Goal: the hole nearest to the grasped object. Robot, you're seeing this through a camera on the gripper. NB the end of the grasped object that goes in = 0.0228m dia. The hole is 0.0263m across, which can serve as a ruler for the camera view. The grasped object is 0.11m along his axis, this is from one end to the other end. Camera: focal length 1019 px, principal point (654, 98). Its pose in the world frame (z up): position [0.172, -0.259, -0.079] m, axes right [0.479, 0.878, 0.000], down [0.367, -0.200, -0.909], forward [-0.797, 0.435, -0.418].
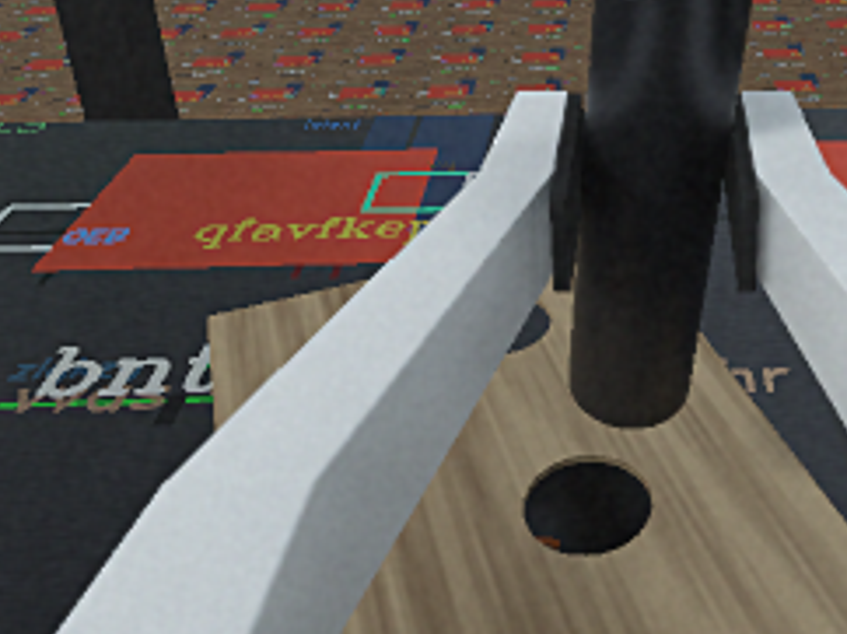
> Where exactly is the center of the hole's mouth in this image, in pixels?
(587, 502)
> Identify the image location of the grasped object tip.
(629, 379)
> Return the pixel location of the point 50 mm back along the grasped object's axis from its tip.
(653, 164)
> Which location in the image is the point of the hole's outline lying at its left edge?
(522, 505)
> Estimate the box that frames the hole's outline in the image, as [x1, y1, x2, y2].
[523, 455, 652, 556]
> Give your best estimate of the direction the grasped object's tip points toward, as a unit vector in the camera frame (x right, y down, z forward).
[-0.09, 0.84, 0.54]
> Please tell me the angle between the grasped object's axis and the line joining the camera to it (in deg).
42°
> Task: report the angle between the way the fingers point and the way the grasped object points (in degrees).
82°
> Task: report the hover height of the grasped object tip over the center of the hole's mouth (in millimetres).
33.7 mm
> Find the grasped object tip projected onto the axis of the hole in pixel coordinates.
(582, 370)
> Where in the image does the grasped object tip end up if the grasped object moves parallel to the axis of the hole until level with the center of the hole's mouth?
(631, 512)
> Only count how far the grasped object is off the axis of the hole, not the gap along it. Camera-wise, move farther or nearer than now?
Farther
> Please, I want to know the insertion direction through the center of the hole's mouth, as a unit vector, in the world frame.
[0.00, 0.00, -1.00]
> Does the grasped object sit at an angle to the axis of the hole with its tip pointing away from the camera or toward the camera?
Away
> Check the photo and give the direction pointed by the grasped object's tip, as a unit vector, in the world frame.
[-0.17, -0.01, -0.99]
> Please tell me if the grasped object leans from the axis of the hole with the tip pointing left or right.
Left
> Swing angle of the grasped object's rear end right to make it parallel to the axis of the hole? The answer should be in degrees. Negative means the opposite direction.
-5
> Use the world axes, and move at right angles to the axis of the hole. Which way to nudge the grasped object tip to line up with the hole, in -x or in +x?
-x
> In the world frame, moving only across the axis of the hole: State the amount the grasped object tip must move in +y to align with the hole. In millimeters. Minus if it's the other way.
-6.5
